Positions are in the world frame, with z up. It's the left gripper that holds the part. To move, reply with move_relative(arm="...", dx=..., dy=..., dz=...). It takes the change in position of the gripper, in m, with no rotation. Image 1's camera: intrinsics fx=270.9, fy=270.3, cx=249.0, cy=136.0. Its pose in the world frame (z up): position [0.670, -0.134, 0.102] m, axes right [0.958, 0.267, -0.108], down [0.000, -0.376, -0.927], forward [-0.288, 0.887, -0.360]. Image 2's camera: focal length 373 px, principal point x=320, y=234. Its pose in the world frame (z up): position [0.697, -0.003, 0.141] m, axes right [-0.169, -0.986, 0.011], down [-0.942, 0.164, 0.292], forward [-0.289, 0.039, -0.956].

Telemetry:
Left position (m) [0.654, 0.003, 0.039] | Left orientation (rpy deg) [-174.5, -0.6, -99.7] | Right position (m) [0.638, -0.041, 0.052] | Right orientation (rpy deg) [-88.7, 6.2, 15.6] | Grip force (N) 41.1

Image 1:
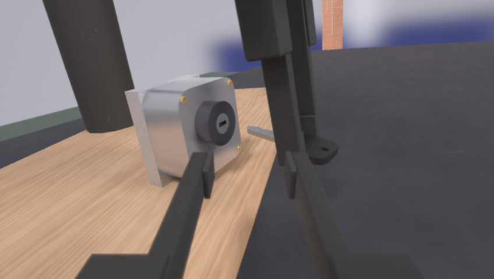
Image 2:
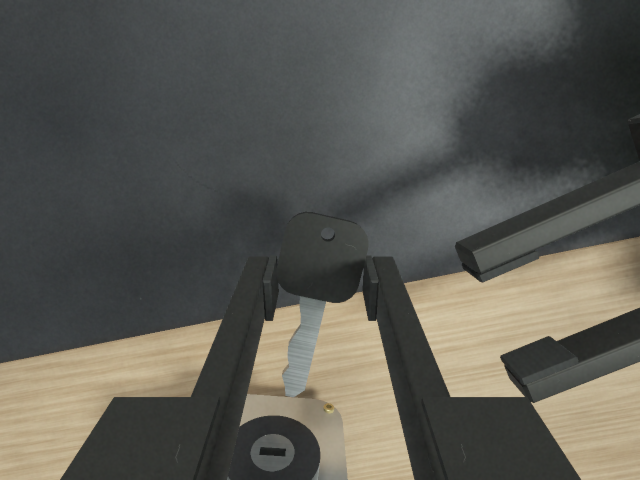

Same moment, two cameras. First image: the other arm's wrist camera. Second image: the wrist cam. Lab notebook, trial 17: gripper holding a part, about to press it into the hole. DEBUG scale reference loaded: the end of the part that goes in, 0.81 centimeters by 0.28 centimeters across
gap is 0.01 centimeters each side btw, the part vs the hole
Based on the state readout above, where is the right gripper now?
[0.638, -0.041, 0.052]

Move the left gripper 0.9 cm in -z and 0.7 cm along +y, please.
move_relative(arm="left", dx=0.000, dy=0.007, dz=-0.009)

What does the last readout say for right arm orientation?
[-88.7, 6.2, 15.6]

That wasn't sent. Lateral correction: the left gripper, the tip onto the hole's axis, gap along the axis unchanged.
move_relative(arm="left", dx=0.001, dy=0.004, dz=0.000)
